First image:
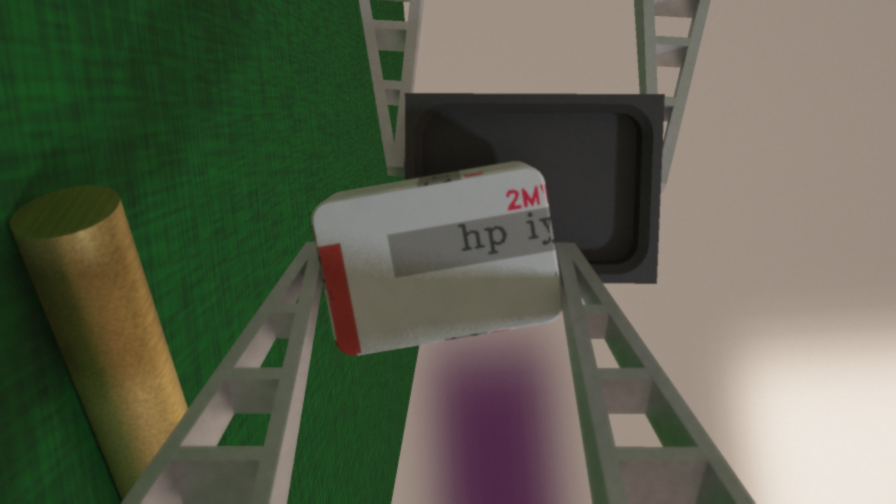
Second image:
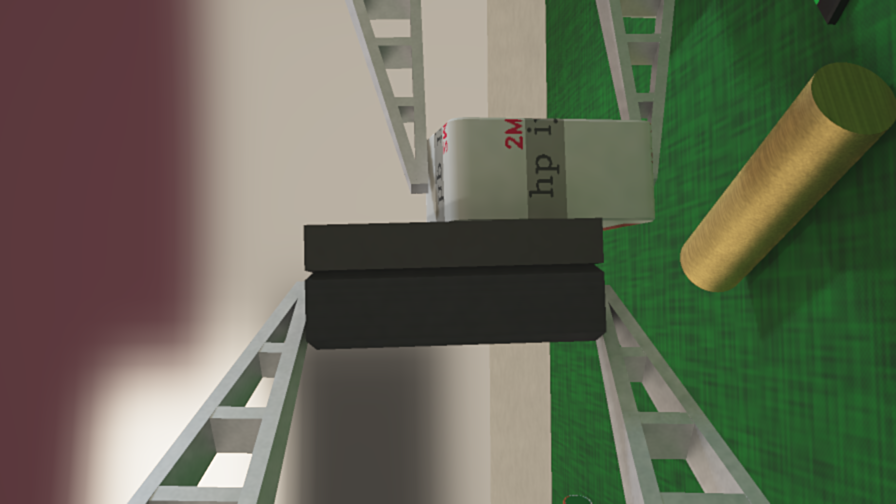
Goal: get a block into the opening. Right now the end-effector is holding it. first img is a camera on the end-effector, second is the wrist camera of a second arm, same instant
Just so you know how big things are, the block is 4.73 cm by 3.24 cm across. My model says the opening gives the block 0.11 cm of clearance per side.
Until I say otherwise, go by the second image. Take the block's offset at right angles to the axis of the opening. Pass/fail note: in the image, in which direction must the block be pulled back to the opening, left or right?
Left

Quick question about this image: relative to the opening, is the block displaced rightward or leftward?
It's displaced rightward.

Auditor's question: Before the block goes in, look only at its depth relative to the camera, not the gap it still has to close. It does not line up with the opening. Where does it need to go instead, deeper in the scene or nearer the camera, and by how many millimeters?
Nearer the camera, 15.0 mm

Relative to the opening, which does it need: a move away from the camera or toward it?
toward
